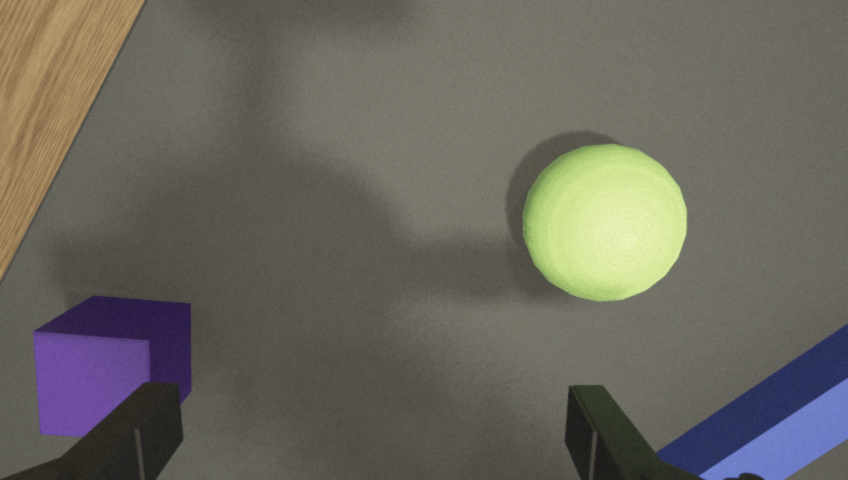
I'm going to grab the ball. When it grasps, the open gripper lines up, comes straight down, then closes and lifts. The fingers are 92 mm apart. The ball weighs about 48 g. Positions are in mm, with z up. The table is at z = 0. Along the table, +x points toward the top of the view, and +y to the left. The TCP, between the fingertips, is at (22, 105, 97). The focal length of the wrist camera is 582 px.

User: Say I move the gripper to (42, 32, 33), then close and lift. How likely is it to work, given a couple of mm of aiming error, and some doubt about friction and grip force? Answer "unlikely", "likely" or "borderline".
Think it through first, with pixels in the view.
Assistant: Open fingertips: (467, 257) and (737, 259)
Their height above the table: 33 mm
Way in: clear.
The fingers overlap it by 21 mm from their tips.
Width at the pads: 50 mm
Once gripped, the pads press on it about 15° from head-on.
Weight: about 48 g
Center of mass: (601, 222), 11 mm horizontally from the middle of where it's gripped
The pads can hold that.
Answer: likely
